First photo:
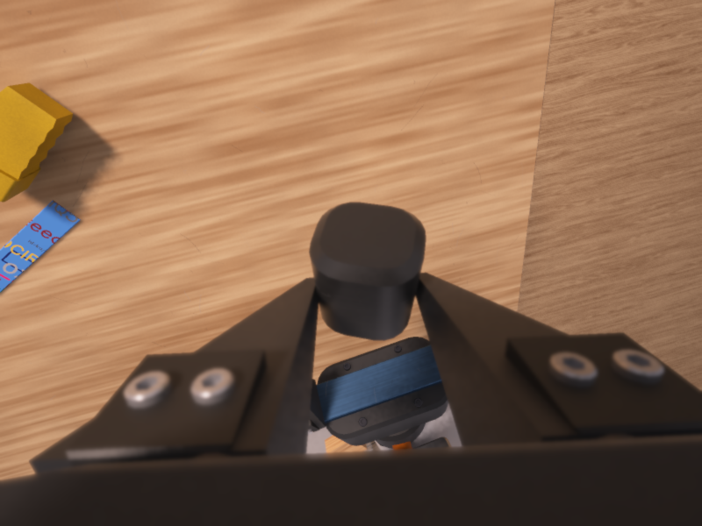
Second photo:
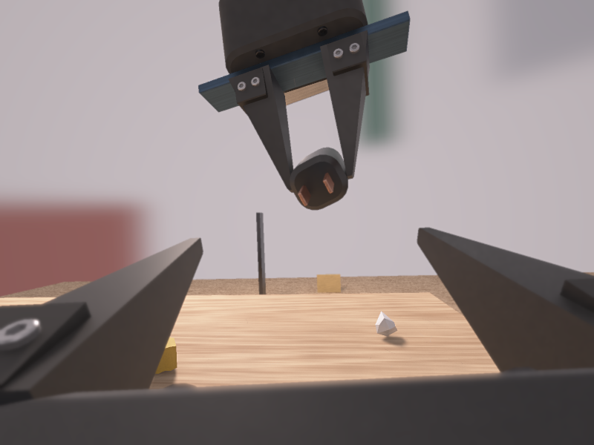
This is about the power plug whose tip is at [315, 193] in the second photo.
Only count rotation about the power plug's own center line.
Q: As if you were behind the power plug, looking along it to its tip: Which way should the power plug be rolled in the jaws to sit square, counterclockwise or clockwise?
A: Counterclockwise
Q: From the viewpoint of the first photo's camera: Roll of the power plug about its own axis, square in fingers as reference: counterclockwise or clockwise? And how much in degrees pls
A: Clockwise, 14.1°
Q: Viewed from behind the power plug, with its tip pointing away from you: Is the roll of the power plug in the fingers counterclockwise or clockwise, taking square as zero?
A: Clockwise
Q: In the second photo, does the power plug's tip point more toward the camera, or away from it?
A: Toward
